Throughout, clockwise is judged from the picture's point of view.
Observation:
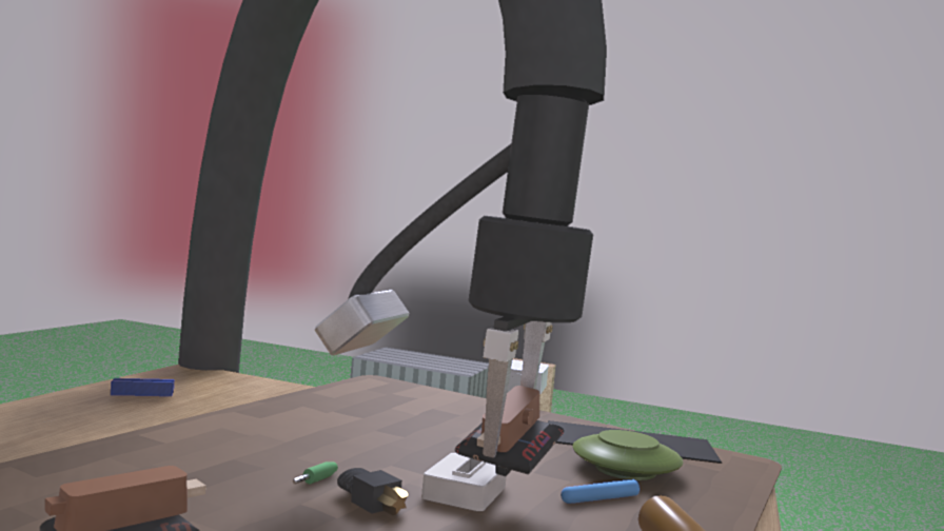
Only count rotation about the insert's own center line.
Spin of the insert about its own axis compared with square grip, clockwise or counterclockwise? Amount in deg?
clockwise, 7 degrees
